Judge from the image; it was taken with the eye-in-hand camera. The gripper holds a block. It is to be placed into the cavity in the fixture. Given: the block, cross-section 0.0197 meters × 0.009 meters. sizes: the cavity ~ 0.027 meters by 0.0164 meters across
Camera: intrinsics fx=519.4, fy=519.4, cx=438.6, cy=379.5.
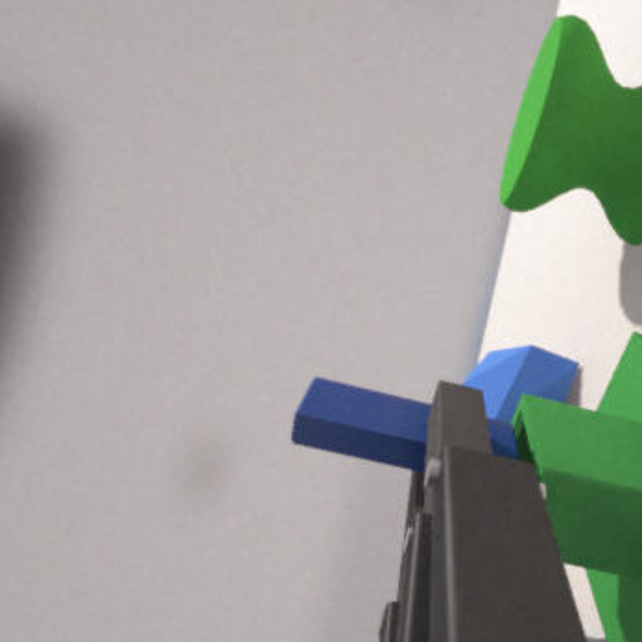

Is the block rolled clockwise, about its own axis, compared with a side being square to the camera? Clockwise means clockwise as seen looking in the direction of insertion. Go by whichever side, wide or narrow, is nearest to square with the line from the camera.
yes
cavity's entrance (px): (515, 466)
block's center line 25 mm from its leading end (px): (424, 436)
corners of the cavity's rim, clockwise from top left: (519, 416), (532, 474), (511, 523), (502, 460)
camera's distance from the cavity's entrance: 14.6 cm
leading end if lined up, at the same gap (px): (510, 465)
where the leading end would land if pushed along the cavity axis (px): (518, 457)
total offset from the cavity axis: 3 mm
